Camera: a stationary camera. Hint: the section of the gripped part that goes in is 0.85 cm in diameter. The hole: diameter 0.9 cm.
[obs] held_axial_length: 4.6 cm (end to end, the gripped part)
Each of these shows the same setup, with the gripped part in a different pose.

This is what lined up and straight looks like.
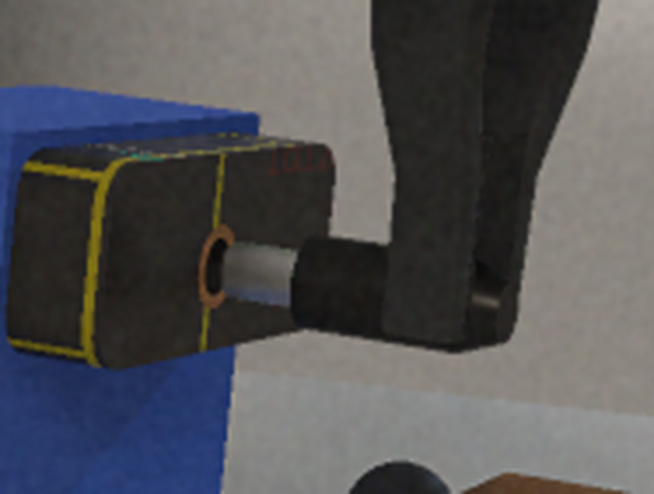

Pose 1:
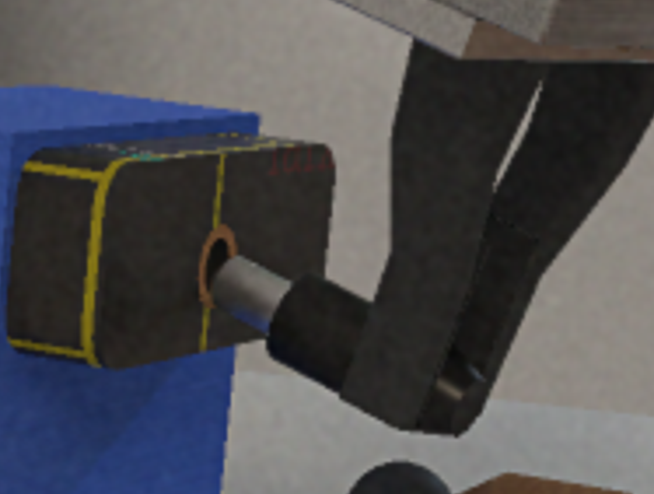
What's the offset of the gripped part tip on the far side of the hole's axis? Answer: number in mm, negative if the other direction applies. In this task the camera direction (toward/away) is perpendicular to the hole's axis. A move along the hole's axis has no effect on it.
-0.2
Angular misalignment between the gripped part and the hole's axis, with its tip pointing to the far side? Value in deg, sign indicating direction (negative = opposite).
3.6
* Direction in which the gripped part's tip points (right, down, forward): [-0.77, -0.47, 0.44]

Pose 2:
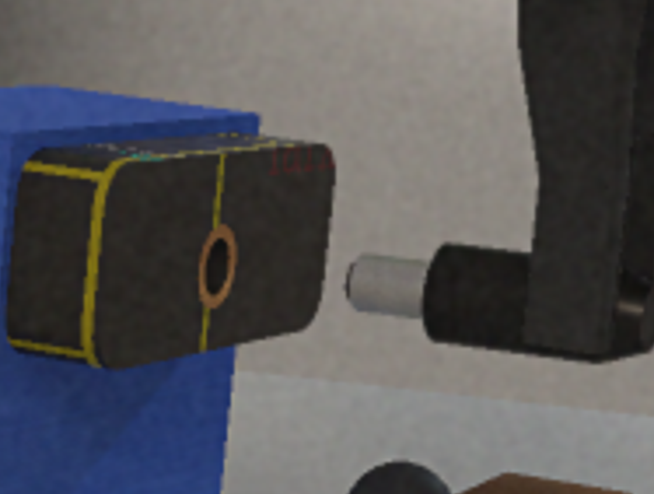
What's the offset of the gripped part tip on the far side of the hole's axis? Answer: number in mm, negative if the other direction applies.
-10.4
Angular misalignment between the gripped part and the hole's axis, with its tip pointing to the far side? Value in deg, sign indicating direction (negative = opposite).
1.1
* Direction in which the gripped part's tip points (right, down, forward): [-0.87, -0.17, 0.46]

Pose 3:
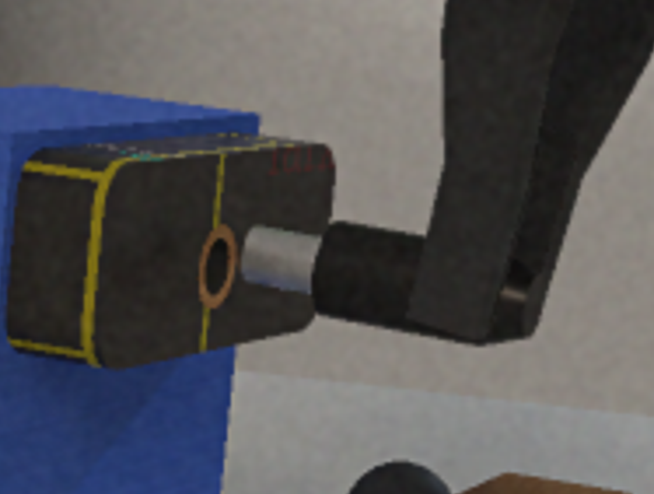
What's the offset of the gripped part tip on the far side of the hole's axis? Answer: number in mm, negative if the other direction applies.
-5.1
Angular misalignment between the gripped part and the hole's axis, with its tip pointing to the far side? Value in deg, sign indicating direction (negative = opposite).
-2.3
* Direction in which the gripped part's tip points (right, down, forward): [-0.89, -0.22, 0.40]

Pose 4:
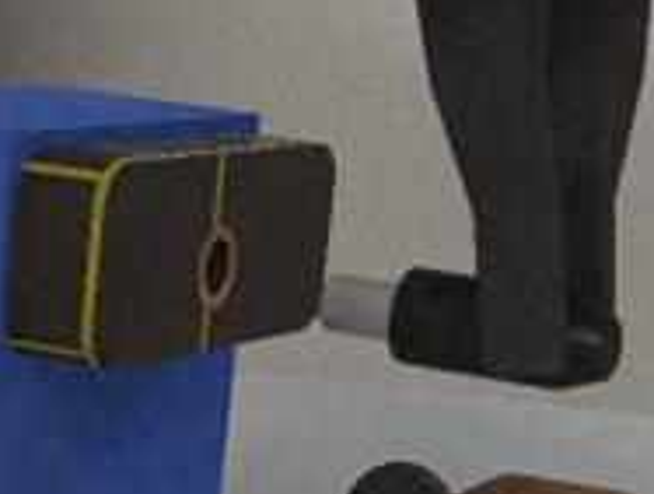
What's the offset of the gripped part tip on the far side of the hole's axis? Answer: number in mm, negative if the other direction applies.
-0.9
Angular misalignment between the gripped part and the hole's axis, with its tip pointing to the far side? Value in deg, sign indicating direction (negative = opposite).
3.1
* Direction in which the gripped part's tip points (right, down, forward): [-0.85, -0.20, 0.49]

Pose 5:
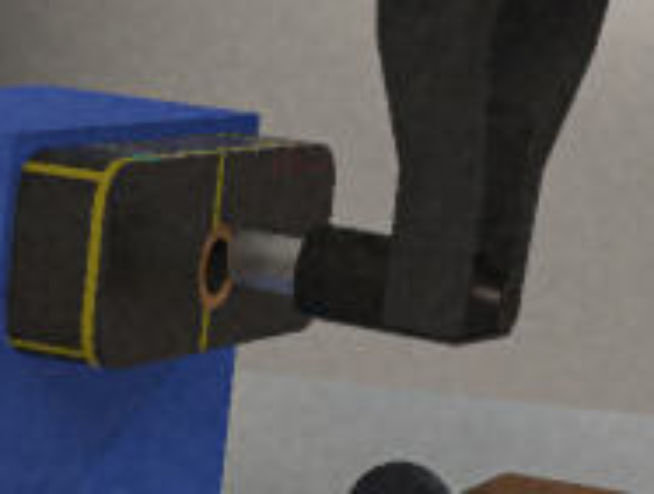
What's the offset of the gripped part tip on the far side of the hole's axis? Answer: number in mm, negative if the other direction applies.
3.0
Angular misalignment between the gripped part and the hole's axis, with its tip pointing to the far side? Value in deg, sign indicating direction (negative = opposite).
0.9
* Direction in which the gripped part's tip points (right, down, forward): [-0.87, -0.22, 0.45]

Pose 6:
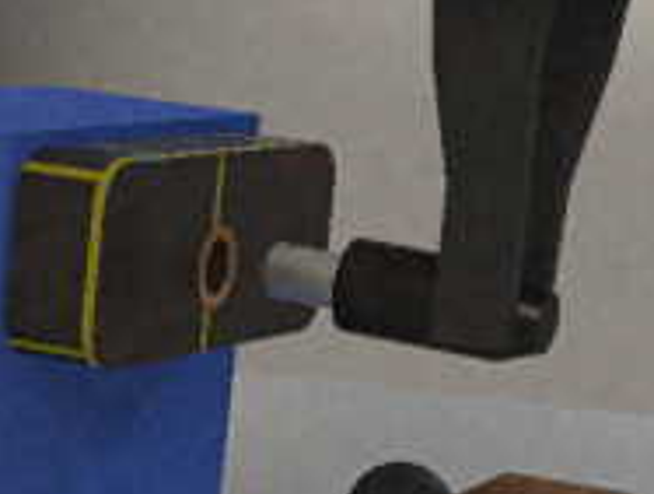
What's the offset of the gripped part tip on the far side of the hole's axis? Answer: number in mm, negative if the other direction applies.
6.8
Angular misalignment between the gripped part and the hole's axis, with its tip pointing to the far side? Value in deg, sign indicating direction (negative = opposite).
-0.6
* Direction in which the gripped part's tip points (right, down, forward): [-0.88, -0.23, 0.43]

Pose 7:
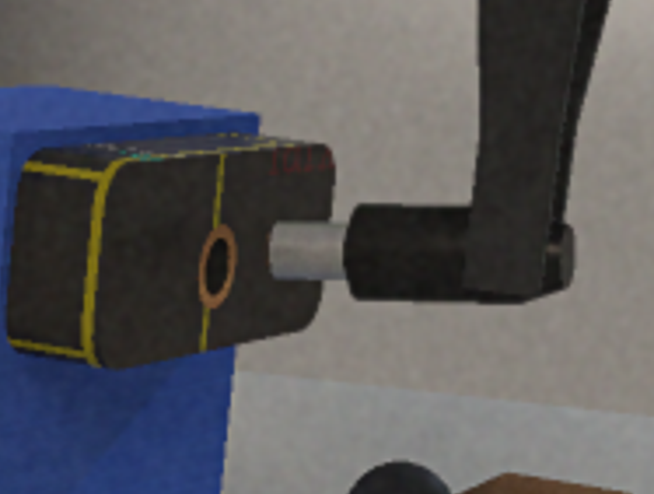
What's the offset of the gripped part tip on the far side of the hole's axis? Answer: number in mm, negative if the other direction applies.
-0.4
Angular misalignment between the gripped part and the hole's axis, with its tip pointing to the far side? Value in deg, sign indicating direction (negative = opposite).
-5.2
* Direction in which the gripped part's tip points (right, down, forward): [-0.93, -0.07, 0.37]
